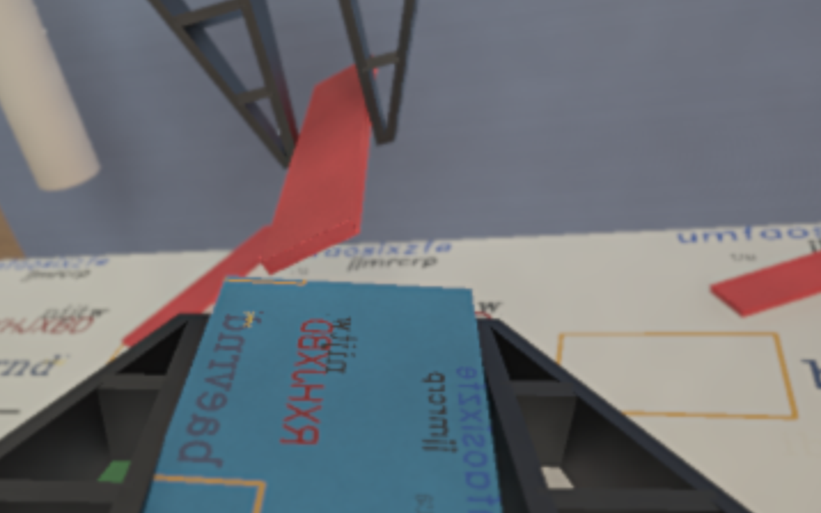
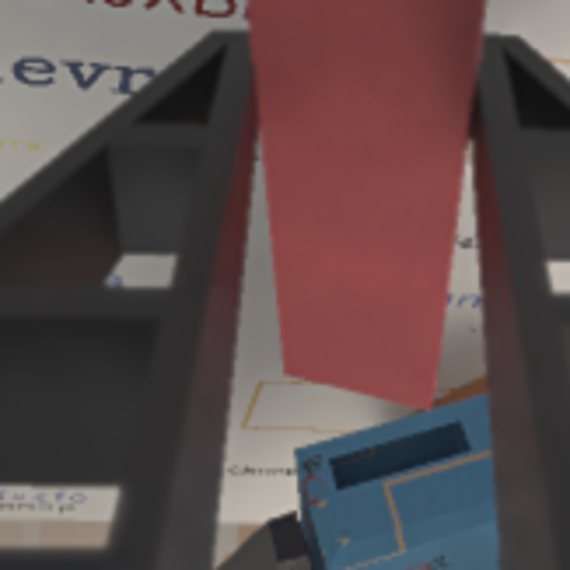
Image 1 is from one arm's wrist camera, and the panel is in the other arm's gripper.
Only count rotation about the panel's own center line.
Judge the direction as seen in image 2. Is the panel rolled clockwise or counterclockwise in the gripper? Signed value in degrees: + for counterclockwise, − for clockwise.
-14
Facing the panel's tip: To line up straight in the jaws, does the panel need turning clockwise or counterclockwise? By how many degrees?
14 degrees clockwise
